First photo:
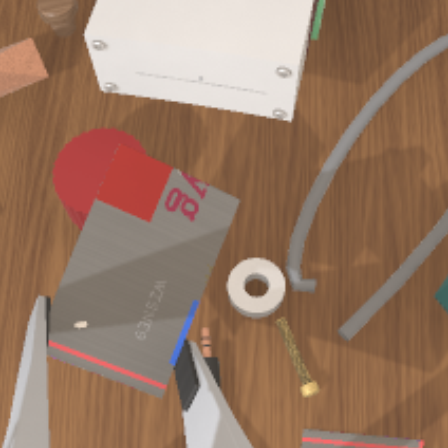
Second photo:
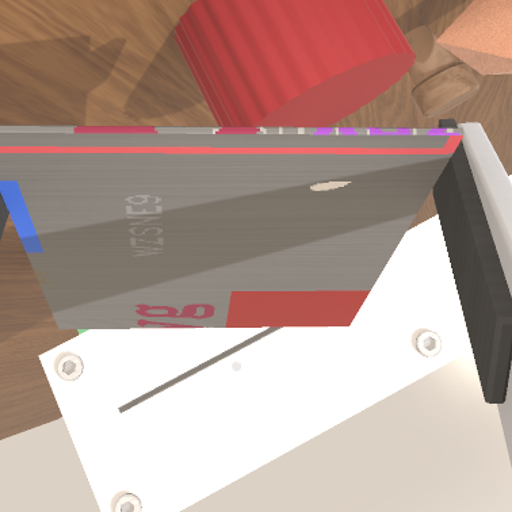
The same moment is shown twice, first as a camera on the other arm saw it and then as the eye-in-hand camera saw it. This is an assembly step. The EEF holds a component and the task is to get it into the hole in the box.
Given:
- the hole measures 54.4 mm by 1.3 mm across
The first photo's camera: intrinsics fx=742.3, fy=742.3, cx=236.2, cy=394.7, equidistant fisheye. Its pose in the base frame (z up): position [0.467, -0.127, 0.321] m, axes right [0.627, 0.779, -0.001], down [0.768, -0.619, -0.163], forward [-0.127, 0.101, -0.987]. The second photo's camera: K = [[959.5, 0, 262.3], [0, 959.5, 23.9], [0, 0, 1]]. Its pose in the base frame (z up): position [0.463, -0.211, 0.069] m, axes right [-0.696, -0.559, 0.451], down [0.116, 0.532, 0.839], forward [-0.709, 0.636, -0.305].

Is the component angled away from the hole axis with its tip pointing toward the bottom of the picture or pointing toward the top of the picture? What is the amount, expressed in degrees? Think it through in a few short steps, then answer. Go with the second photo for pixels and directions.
Tip at (205, 325)
50 mm back along its center line: (214, 237)
If it were straight, that would be at (182, 310)
The difference has a component of 74.1 px toward the top of the picture
At about 7.35 px/mm, that's 74.1 / 7.35 = 10.1 mm
Its back end leans asin(10.1 / 50) = 12° that way, so its tip points toward the bottom of the picture
Answer: 12° down
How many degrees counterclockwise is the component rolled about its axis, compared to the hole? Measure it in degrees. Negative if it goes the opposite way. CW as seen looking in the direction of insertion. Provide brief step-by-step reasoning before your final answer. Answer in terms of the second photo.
Across its tip, its midline runs from (67, 327) to (341, 324)
Matched to the hole, that would run from (76, 389) to (325, 266)
So it's rolled about 26° clockwise
Answer: -26
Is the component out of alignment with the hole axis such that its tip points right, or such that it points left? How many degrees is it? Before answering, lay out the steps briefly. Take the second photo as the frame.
Tip at (205, 325)
50 mm back along its center line: (214, 237)
If it were straight, that would be at (182, 310)
The difference has a component of 29.4 px right
At about 7.14 px/mm, that's 29.4 / 7.14 = 4.1 mm
Its back end leans asin(4.1 / 50) = 5° that way, so its tip points left
Answer: 5° left
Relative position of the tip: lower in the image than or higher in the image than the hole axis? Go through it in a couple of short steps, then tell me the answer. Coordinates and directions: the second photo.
Tip at (205, 325), hole at (230, 351)
Gap along the axis ≈ 39.7 mm
Pushed straight in, it lands at (217, 333)
Its miss has a component of 18.7 px toward the top of the picture
Scale that way ≈ 4.68 px/mm
Offset = 18.7 / 4.68 = 4.0 mm
Answer: higher
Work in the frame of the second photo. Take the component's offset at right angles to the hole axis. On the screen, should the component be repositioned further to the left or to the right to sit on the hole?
It should be repositioned further to the right.
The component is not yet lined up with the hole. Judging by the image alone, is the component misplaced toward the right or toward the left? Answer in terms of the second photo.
Toward the left
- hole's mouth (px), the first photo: (201, 82)
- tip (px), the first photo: (181, 171)
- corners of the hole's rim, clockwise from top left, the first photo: (139, 72), (264, 92), (264, 94), (139, 74)
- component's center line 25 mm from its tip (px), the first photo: (157, 228)
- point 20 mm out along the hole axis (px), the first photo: (189, 122)
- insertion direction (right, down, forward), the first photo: [0.20, -0.97, 0.16]
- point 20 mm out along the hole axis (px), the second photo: (226, 350)
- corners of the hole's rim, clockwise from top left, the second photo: (121, 405), (331, 294), (334, 299), (124, 411)
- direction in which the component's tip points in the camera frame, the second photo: [-0.07, 0.52, 0.85]
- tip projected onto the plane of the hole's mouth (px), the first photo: (203, 89)
